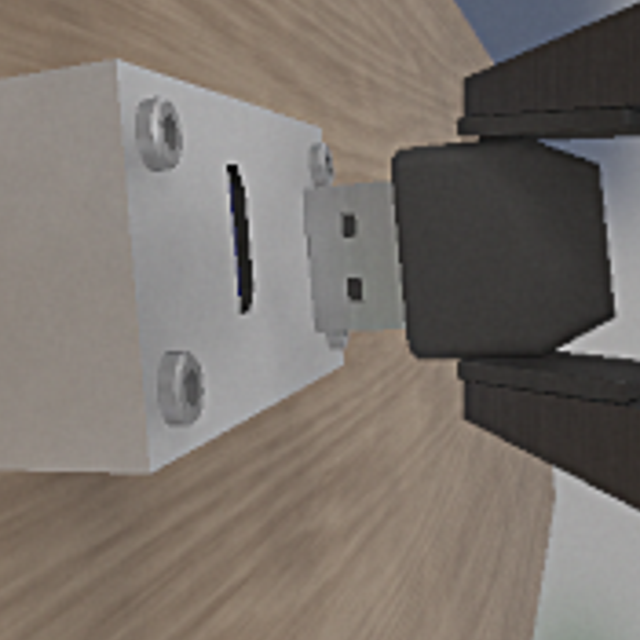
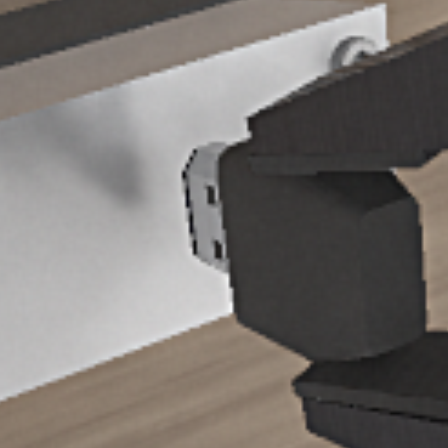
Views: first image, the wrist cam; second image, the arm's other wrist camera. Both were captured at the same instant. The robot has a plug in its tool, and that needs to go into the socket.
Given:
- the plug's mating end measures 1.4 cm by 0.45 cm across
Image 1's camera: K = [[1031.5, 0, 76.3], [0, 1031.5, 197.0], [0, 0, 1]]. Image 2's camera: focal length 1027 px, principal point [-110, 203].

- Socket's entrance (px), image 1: [241, 238]
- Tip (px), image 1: [313, 259]
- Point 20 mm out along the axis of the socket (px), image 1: [454, 220]
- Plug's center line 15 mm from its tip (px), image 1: [473, 248]
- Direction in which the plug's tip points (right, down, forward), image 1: [-0.89, 0.09, 0.45]
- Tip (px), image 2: [208, 207]
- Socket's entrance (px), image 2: [206, 207]
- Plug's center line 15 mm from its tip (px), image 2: [303, 243]
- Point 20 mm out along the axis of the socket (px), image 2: [329, 254]
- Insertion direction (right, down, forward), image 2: [-0.32, -0.23, 0.92]
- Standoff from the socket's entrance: 6.0 mm
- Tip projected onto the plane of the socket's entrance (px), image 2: [176, 195]
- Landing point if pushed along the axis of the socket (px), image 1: [255, 263]
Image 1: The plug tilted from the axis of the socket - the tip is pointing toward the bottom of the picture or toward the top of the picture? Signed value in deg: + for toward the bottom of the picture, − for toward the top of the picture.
-0.3
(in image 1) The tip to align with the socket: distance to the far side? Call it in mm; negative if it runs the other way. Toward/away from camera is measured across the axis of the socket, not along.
-3.7
